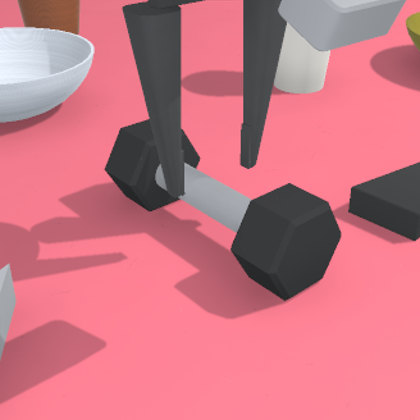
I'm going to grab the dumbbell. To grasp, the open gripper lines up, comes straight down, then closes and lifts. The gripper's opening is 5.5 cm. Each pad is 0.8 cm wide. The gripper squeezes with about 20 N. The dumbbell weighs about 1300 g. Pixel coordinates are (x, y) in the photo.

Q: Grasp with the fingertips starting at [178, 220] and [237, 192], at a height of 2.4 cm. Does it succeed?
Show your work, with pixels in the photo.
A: Way in: clear.
The fingers overlap it by 1.7 cm from their tips.
Width at the pads: 2.4 cm
Once gripped, the pads press on it head-on.
Weight: about 1300 g
Center of mass: [213, 198], 0.1 cm horizontally from the middle of where it's gripped
The pads can hold that.
Answer: Yes
